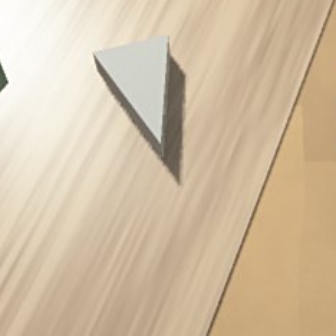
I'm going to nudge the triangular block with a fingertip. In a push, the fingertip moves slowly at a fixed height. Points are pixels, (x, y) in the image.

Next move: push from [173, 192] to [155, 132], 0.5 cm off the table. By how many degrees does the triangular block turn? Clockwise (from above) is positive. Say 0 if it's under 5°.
0
